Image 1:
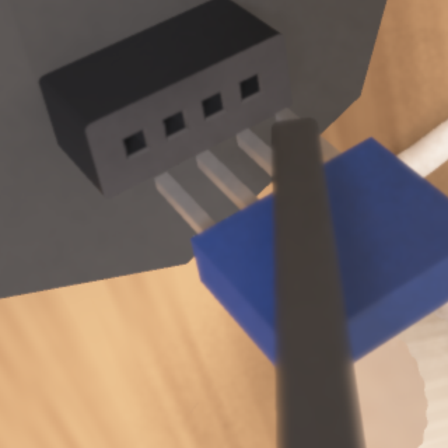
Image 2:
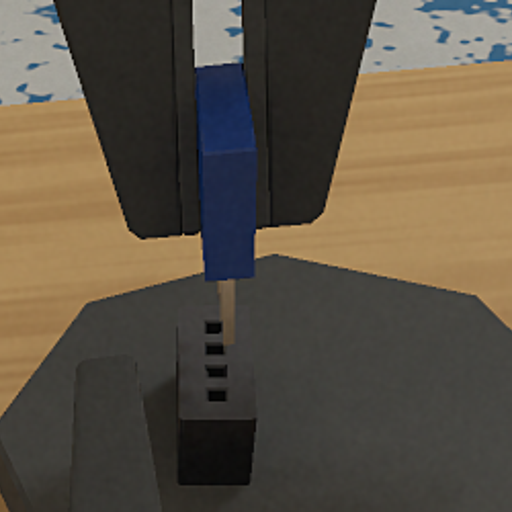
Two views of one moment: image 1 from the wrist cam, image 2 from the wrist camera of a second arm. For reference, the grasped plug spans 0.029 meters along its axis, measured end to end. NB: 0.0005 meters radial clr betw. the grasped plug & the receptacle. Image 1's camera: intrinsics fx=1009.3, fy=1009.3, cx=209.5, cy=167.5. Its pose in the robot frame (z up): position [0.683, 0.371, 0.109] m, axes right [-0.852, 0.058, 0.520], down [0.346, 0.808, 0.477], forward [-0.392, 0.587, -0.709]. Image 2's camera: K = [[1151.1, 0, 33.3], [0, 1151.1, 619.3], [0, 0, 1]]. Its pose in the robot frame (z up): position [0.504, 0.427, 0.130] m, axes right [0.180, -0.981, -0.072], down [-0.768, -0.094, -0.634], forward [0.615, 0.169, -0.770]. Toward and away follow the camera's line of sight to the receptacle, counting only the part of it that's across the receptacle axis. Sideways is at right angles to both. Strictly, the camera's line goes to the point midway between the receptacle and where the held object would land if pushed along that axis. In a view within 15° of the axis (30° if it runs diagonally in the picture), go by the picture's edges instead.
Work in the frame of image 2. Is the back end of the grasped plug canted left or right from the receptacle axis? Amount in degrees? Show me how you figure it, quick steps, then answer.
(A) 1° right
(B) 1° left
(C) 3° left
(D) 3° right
Tip at (224,307)
20 mm back along its center line: (224,171)
If it were straight, that would be at (233,171)
The difference has a component of 9.5 px left
At about 8.13 px/mm, that's 9.5 / 8.13 = 1.2 mm
Its back end leans asin(1.2 / 20) = 3° that way, so its tip points right
So: C
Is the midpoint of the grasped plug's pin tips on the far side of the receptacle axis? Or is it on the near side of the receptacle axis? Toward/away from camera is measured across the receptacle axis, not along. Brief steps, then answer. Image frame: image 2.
Image 2: tip at (224,307), receptacle at (215,359)
Image 1: tip at (223,147), receptacle at (195,115)
Let g be the gap along the axis, d the offset away from image 2's camera, and s the offset to the right in image 2
s ≈ 0.8 mm
In image 2 it looks 7.1 mm out along the axis: 0.79 g + 0.62 d = 7.1
In image 1 it looks 4.4 mm out along the axis: 0.67 g - 0.41 d - 0.61 s = 4.4
Solving: g = 8.0 mm, d = 1.2 mm
So: Far side
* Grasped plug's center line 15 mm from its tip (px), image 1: (306,226)
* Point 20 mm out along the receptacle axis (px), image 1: (299,205)
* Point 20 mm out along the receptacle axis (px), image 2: (223,234)
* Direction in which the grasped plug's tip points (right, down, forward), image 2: [0.13, 0.63, 0.76]
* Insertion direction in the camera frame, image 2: [0.07, 0.63, 0.77]
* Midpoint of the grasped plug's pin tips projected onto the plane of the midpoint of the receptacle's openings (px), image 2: (221,354)
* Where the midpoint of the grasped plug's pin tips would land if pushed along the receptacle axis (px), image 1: (185,114)
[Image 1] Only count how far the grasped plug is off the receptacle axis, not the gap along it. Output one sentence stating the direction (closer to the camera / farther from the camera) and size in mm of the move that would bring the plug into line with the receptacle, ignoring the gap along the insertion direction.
Move it 1.3 mm farther from the camera.
